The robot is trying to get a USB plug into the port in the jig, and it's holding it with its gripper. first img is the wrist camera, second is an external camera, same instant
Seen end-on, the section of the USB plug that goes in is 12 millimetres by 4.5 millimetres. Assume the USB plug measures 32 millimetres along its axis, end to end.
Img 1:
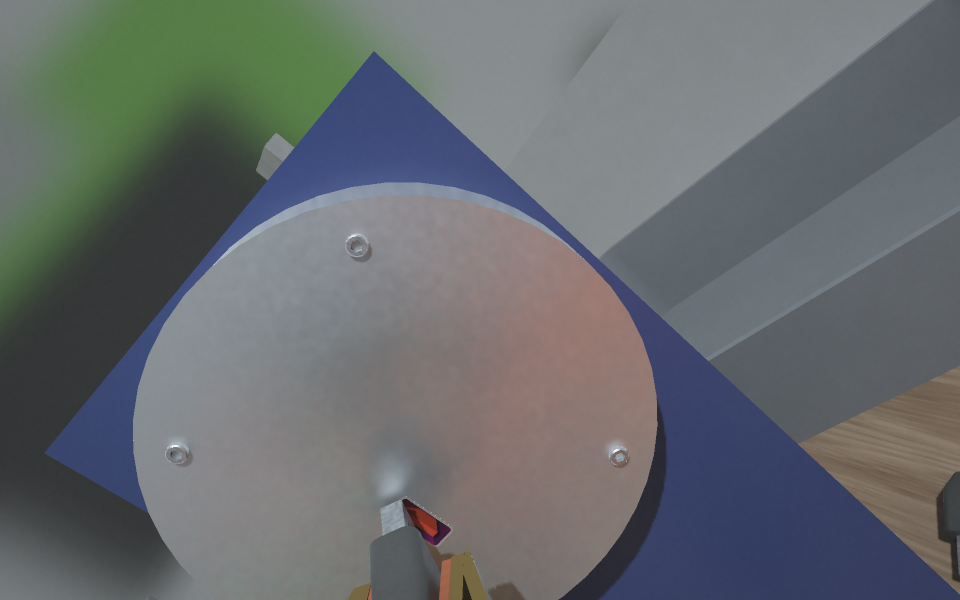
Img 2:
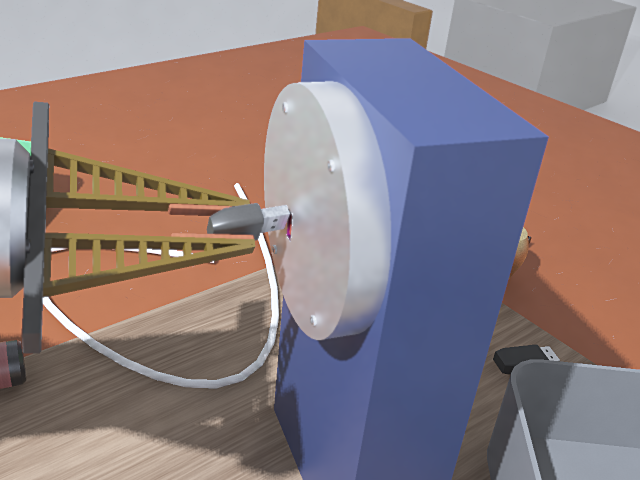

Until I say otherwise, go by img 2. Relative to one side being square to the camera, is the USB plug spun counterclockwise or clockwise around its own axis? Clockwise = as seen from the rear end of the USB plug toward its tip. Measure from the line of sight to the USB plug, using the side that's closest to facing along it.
counterclockwise

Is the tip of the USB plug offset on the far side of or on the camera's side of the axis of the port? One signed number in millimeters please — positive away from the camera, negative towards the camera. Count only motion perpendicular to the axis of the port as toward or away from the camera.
0

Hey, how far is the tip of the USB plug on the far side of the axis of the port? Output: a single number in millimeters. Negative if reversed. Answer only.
0

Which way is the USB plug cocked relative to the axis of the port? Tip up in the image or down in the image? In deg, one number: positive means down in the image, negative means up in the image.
-3

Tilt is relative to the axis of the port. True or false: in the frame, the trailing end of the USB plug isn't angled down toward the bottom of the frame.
False

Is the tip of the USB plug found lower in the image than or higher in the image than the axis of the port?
higher

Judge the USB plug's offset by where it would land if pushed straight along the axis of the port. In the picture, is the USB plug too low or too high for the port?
It's too high in the picture.

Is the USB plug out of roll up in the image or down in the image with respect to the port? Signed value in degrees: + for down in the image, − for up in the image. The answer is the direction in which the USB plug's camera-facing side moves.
27

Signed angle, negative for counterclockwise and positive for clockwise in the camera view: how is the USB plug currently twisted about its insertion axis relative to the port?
27°

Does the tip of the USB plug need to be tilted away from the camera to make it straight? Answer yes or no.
no

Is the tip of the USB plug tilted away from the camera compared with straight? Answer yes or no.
yes
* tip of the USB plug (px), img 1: (402, 526)
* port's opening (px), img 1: (420, 522)
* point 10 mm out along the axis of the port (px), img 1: (422, 556)
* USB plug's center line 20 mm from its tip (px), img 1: (412, 597)
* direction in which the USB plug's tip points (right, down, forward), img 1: [-0.20, -0.28, 0.94]
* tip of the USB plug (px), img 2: (285, 217)
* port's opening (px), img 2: (289, 225)
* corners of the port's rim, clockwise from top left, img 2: (288, 209), (292, 215), (290, 241), (286, 235)
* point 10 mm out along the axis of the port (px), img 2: (266, 228)
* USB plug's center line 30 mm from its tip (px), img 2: (215, 228)
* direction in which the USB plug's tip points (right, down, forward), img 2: [0.91, -0.17, 0.37]
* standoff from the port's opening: 1 mm
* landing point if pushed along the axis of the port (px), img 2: (288, 216)
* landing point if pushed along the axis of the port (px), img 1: (402, 522)

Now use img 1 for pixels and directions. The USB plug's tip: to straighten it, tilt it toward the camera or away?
Toward, by 2°.

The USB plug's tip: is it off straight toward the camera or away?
Away, by 2°.
